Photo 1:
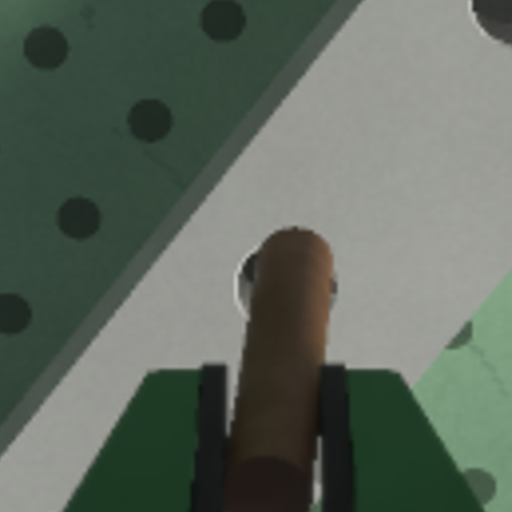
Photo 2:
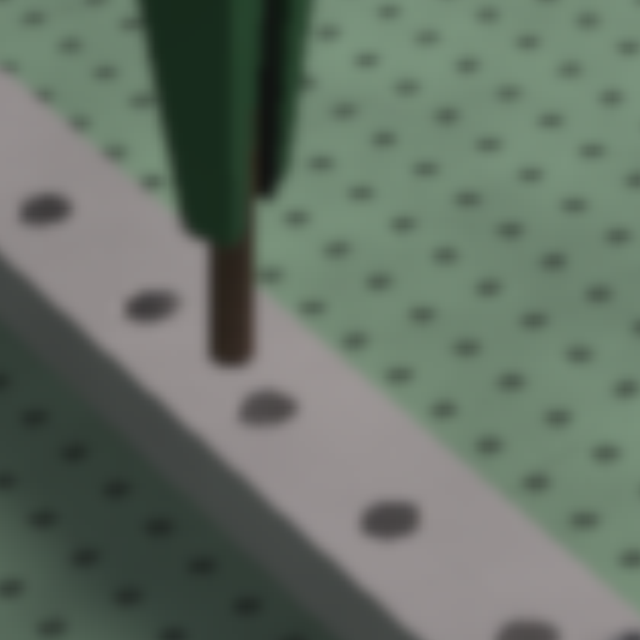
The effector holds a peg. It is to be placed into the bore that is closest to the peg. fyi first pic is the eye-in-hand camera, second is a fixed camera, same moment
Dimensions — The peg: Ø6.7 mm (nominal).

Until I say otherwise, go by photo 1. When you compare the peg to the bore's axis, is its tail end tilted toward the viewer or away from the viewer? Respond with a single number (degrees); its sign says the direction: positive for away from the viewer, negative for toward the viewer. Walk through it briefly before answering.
If it were straight, the peg would be seen about 17° from end-on
It's seen about 25° from end-on
Its tail end leans 25 - 17 = 8° away from the viewer, so its tip points toward the viewer
Answer: +8
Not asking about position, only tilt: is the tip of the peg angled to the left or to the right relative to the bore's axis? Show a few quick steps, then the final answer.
Tip at [295, 261]
30 mm back along its center line: [274, 429]
If it were straight, that would be at [299, 379]
The difference has a component of 25.6 px to the left
At about 13.23 px/mm, that's 25.6 / 13.23 = 1.9 mm
Its tail end leans asin(1.9 / 30) = 4° that way, so its tip points to the right
Answer: Right
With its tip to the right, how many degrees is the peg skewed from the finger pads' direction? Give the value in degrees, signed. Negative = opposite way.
+4
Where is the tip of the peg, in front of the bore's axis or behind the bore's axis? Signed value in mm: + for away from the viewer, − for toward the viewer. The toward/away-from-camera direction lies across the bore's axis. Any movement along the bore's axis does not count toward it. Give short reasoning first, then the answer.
Photo 1: tip at [295, 261], bore at [285, 287]
Photo 2: tip at [230, 354], bore at [265, 408]
Let g be the gap along the axis, d the offset away from photo 1's camera, and s the offset to the right in photo 1
s ≈ 1.0 mm
In photo 1 it looks -2.3 mm out along the axis: 0.31 g + 0.95 d - 0.01 s = -2.3
In photo 2 it looks 7.9 mm out along the axis: 0.85 g - 0.23 d + 0.48 s = 7.9
Solving: g = 7.4 mm, d = -4.8 mm
Answer: -4.8
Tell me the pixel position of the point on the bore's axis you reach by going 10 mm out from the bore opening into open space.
[285, 322]
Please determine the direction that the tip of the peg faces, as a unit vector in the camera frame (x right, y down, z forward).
[0.06, -0.41, 0.91]
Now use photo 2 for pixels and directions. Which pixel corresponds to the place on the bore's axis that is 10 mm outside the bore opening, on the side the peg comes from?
[258, 346]
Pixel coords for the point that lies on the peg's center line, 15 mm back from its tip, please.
[230, 265]
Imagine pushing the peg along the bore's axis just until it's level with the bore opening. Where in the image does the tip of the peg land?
[236, 400]
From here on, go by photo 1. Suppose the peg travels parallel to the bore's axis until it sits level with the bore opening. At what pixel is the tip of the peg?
[294, 237]
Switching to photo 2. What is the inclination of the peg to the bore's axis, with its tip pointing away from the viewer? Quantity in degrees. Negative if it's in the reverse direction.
+7
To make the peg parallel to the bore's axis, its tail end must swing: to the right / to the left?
Left
